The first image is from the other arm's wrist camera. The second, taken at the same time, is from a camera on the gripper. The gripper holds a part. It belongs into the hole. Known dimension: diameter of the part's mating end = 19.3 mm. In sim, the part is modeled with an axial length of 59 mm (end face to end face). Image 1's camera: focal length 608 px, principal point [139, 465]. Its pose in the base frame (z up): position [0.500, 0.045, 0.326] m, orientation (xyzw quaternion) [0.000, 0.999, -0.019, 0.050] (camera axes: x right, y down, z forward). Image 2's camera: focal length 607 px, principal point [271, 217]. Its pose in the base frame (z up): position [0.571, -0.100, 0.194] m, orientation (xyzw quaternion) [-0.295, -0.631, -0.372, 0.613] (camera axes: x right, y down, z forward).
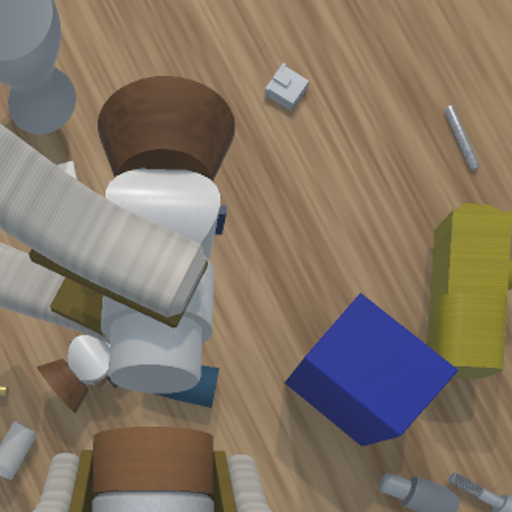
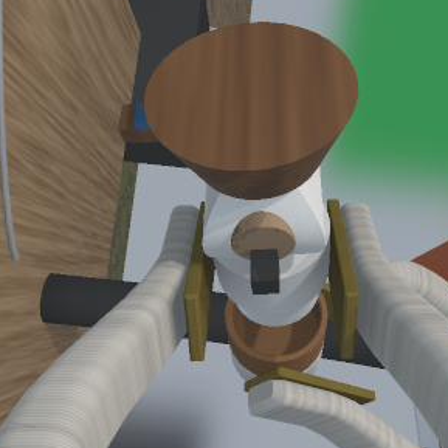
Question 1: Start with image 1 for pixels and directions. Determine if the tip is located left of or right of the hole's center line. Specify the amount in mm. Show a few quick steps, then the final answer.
Tip at [154, 380], hole at [153, 437]
Gap along the axis ≈ 12.3 mm
Pushed straight in, it lands at [153, 437]
Its miss has a component of 0.3 px right
Scale that way ≈ 4.85 px/mm
Offset = 0.3 / 4.85 = 0.1 mm
Answer: 0.1 mm right
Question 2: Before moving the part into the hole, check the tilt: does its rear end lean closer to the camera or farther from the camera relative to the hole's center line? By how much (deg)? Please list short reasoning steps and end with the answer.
Tip at [154, 380]
50 mm back along its center line: [164, 167]
If it were straight, that would be at [155, 158]
The difference has a component of 8.8 px farther from the camera
At about 2.8 px/mm, that's 8.8 / 2.8 = 3.1 mm
Its rear end leans asin(3.1 / 50) = 4° that way, so its tip points closer to the camera
Answer: 4° farther
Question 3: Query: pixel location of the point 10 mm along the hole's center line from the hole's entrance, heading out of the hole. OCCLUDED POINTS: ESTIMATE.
[153, 390]
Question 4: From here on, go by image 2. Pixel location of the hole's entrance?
[276, 312]
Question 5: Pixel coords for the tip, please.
[276, 288]
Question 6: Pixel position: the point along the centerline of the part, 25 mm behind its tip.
[267, 224]
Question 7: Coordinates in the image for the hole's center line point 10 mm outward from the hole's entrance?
[276, 293]
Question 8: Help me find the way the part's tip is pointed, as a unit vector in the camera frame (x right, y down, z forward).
[0.07, 0.59, 0.81]
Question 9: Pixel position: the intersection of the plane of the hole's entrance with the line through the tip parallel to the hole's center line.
[276, 312]
